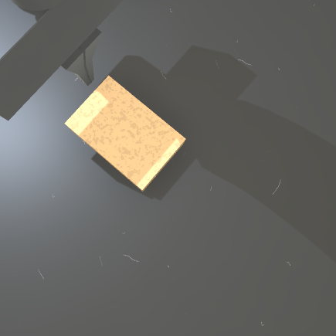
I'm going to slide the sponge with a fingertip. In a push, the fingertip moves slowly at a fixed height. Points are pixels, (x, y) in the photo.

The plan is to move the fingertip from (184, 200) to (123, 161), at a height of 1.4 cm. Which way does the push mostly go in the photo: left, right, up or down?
left

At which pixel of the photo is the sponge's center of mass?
(125, 134)

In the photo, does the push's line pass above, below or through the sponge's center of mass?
Below it

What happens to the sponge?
It slides, and turns clockwise by about 15° (seen from above).
